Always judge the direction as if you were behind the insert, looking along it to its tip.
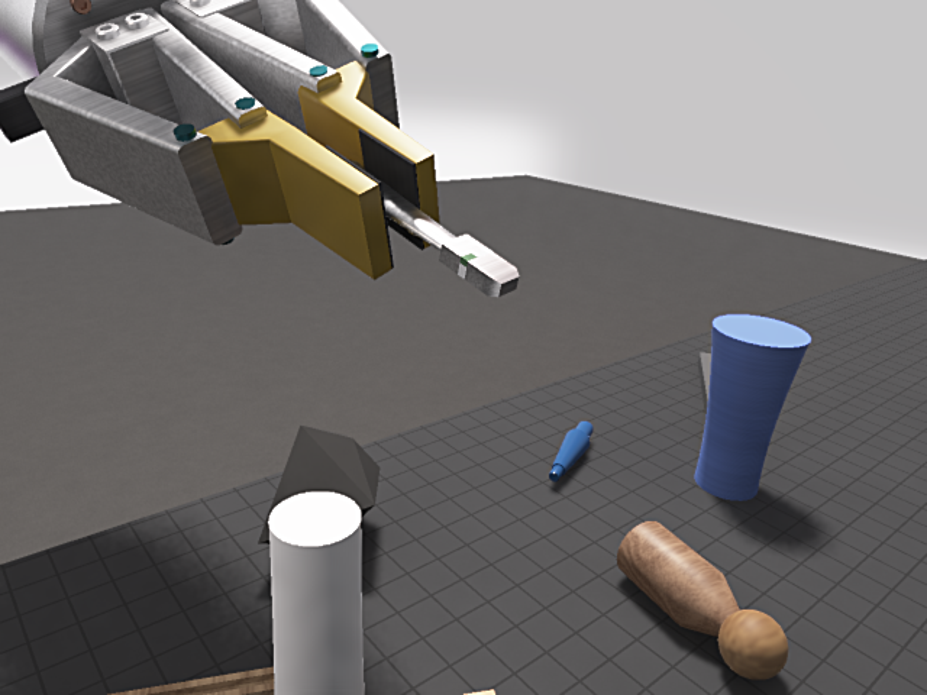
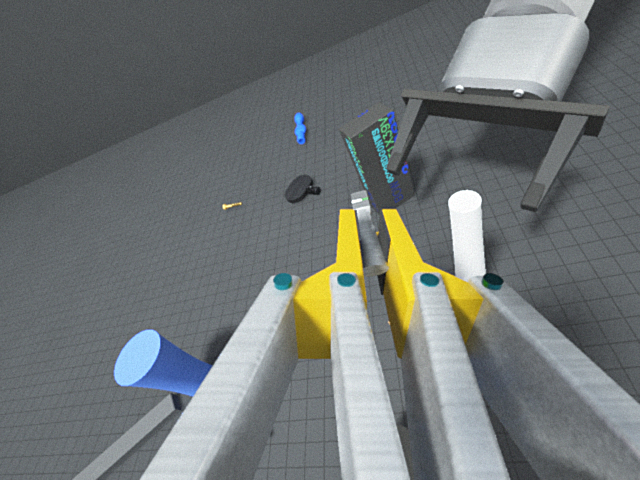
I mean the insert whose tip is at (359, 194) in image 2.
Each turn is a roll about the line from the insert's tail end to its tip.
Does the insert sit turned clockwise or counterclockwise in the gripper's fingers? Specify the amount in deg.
Counterclockwise, 15°

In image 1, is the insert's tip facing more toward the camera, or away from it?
Toward

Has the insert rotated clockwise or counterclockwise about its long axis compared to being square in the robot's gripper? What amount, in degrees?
Counterclockwise, 15°
